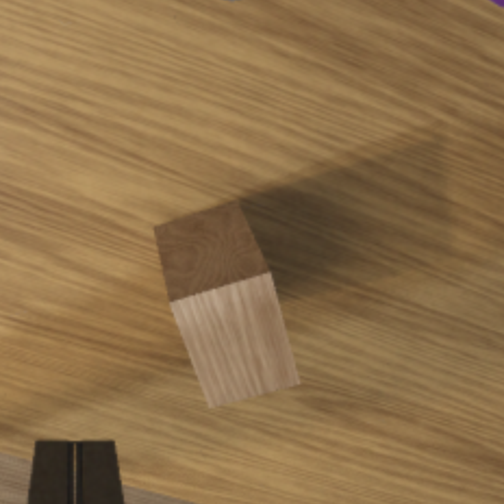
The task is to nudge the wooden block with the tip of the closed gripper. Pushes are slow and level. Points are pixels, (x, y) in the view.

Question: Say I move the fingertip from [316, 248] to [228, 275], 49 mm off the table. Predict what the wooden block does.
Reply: It slides, and turns counterclockwise by about 30° (seen from above).

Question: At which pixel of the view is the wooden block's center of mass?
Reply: [223, 301]

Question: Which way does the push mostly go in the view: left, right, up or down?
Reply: left
